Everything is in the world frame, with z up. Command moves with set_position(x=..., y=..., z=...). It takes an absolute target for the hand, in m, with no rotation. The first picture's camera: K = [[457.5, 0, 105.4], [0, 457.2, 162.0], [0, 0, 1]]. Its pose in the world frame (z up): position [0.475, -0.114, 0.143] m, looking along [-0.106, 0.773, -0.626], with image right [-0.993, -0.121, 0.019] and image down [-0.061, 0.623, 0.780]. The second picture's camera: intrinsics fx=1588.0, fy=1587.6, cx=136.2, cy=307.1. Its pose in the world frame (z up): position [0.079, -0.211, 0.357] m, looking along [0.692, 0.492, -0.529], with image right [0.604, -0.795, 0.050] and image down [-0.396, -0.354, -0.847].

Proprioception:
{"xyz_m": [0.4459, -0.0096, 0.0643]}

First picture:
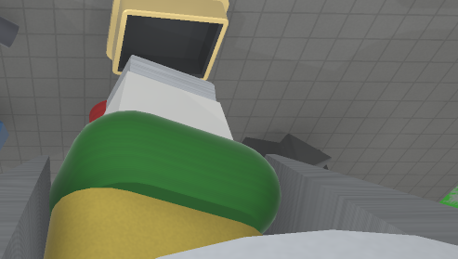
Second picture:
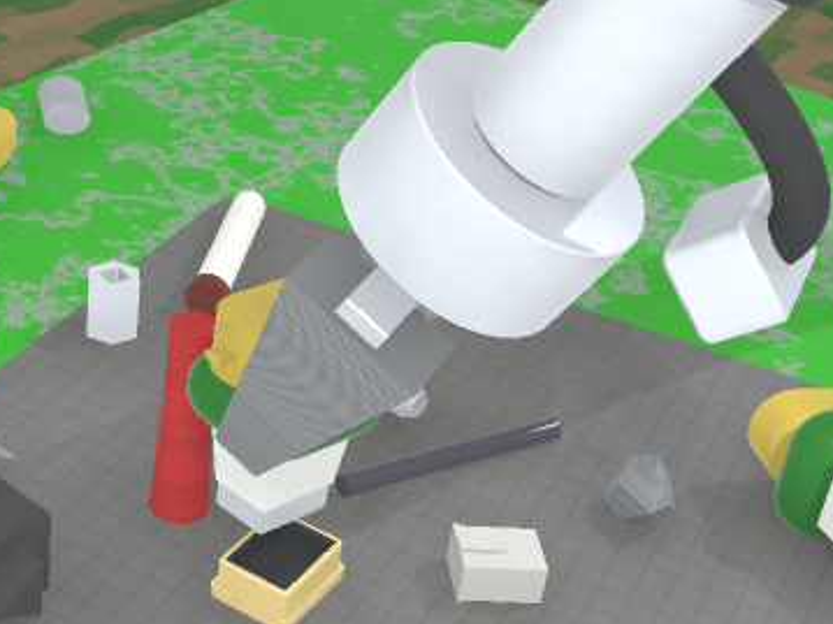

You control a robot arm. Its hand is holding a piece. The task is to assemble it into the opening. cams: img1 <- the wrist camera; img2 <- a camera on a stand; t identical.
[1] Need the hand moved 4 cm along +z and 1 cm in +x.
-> set_position(x=0.4559, y=-0.0096, z=0.1043)

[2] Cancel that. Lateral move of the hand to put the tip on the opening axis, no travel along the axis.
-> set_position(x=0.4432, y=-0.0172, z=0.0643)
